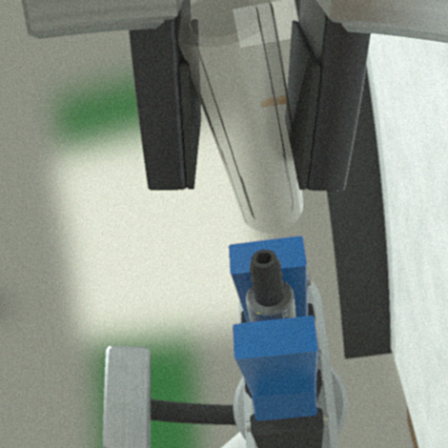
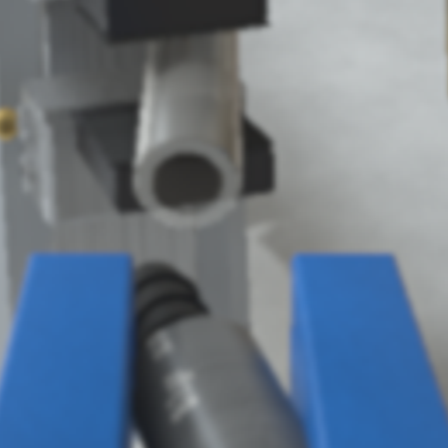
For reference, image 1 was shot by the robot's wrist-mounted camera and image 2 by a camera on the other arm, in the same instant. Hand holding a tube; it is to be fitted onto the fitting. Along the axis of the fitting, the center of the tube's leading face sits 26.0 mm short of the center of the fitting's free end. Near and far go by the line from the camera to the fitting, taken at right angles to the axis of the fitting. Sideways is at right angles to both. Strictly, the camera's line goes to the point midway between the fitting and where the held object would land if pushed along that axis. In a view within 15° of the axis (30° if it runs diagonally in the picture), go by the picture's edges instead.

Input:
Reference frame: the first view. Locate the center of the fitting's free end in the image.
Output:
(263, 258)

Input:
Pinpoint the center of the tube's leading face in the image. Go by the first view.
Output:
(271, 205)

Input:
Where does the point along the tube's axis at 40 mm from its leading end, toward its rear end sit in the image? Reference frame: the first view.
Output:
(230, 44)

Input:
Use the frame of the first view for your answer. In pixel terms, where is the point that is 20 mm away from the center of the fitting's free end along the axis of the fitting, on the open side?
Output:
(253, 196)

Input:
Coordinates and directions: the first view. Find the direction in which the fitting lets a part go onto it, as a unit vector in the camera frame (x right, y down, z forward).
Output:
[0.16, 0.70, 0.69]

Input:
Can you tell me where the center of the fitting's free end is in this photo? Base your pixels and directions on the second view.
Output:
(151, 289)

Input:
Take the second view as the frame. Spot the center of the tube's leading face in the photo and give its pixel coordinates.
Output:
(187, 184)

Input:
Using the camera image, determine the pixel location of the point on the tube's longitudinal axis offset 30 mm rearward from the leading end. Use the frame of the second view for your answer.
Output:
(193, 65)

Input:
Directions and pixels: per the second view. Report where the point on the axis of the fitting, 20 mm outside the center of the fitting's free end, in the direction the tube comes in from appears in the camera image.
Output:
(105, 193)

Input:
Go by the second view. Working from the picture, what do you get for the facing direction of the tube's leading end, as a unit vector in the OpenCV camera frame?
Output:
[-0.03, 0.33, -0.94]

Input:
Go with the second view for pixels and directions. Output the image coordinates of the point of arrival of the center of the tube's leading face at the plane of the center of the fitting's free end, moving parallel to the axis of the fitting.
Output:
(258, 304)

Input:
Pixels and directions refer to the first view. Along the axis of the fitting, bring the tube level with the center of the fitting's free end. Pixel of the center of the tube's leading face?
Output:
(282, 290)

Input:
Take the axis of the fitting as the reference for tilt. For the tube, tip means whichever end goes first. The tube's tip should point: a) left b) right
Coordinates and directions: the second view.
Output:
b

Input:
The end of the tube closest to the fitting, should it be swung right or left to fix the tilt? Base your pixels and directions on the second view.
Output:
It should be swung right.

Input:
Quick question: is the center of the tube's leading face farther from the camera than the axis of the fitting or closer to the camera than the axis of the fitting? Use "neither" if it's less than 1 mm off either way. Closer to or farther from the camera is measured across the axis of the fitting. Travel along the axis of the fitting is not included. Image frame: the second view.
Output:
Farther

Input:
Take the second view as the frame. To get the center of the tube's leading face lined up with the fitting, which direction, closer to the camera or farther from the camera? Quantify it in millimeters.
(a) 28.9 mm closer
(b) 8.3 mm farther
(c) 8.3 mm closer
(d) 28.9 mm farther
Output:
c

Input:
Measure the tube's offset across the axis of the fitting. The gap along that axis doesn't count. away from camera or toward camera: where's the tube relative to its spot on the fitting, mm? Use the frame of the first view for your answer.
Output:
toward camera, 11.7 mm

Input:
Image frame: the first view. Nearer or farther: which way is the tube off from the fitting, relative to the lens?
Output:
Nearer

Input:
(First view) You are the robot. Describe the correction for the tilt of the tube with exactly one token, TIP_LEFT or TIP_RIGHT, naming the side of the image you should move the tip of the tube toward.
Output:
TIP_LEFT

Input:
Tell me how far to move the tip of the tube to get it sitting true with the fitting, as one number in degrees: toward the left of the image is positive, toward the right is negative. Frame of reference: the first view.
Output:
4°
